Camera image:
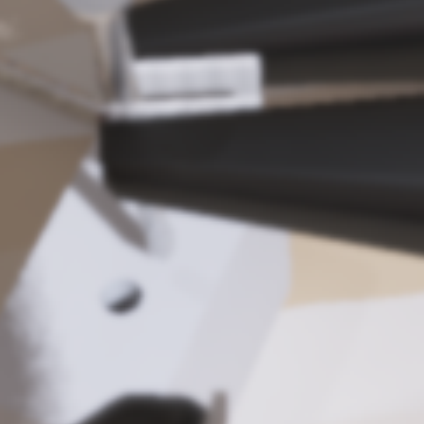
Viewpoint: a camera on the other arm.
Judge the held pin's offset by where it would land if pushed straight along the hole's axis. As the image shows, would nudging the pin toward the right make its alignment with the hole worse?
Yes

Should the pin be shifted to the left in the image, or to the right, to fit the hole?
It should be shifted to the left.

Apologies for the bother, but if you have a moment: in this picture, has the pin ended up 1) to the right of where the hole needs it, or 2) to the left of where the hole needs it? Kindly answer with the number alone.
1

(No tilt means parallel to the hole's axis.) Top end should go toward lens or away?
away

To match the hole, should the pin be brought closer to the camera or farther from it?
Closer

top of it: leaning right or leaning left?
left

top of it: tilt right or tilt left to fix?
right
